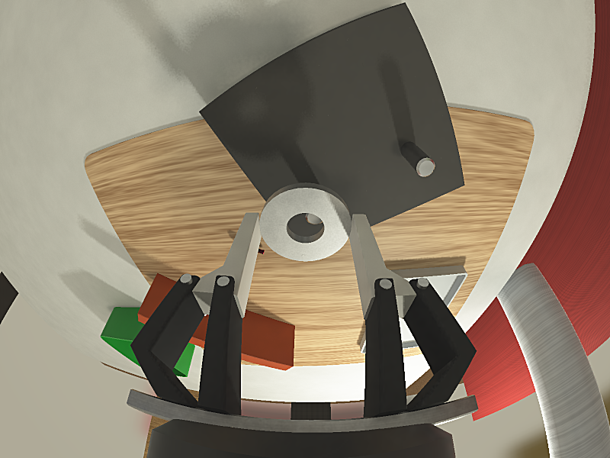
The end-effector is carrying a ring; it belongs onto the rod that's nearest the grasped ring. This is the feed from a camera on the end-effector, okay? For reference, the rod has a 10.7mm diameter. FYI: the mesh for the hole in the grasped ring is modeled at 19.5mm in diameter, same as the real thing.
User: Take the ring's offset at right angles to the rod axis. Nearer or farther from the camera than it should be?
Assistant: farther

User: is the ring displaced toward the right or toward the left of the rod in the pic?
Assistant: toward the left

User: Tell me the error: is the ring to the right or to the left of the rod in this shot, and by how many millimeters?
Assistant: To the left, 5.3 millimeters
